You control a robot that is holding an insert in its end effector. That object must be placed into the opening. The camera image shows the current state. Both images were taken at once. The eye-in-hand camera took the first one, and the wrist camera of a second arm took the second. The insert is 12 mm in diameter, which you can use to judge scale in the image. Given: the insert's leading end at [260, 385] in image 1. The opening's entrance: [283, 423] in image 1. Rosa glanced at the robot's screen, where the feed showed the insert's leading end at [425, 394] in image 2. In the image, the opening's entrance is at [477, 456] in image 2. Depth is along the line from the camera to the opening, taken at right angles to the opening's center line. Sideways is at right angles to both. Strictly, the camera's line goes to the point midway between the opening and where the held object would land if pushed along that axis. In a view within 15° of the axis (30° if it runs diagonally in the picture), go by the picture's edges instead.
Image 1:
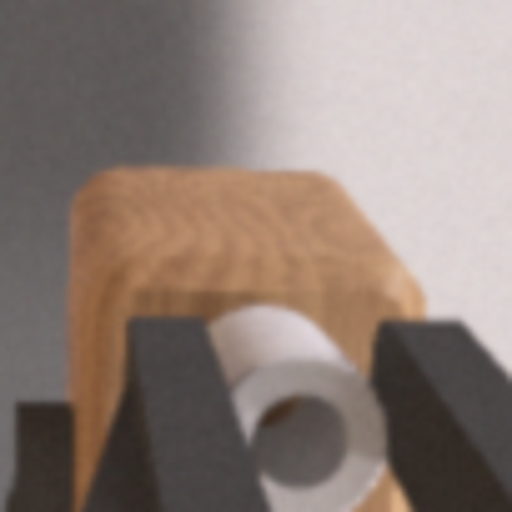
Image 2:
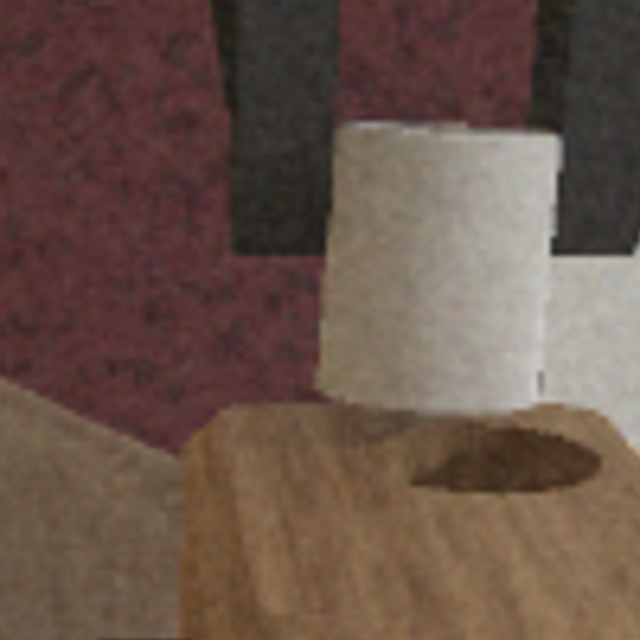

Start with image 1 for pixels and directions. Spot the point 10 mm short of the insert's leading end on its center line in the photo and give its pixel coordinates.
[286, 423]

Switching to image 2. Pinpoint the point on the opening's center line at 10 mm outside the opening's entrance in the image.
[490, 273]

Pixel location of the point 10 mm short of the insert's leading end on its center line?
[440, 211]

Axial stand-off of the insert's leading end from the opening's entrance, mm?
2.4 mm

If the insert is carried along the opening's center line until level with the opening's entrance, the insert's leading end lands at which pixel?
[423, 435]

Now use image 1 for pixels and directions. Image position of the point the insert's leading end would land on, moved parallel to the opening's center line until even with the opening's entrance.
[255, 374]

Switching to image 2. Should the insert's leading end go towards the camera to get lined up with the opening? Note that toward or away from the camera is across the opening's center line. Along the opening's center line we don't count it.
yes

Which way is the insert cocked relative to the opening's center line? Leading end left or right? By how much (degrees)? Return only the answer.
left, 1°

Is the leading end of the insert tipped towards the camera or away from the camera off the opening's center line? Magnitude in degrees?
towards, 6°
